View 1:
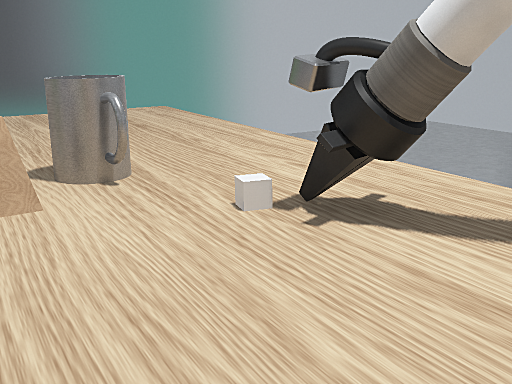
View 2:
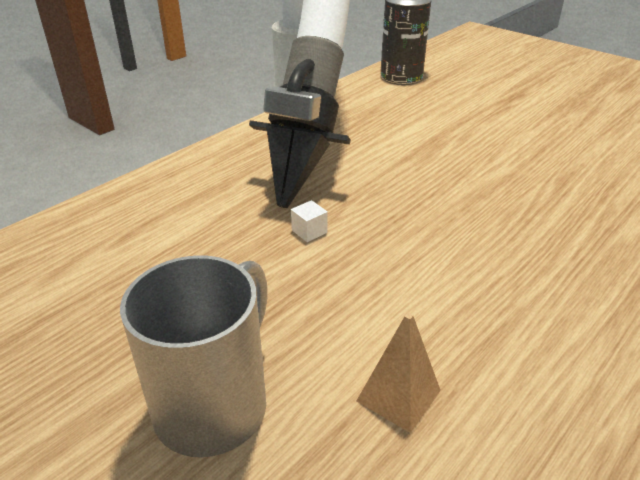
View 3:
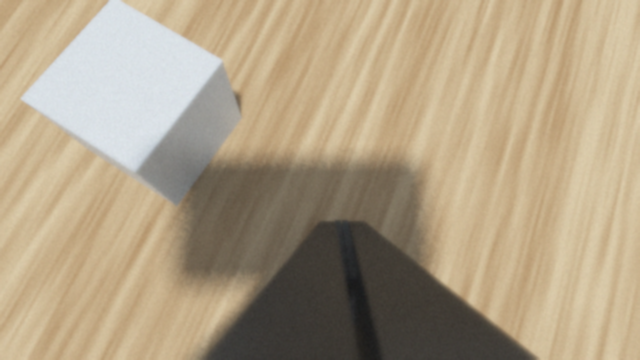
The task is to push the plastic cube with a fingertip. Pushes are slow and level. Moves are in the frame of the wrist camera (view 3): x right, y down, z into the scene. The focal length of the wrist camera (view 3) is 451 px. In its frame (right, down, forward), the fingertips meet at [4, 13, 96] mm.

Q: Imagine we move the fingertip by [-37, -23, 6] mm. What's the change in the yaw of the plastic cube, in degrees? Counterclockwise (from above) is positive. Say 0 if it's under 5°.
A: 0
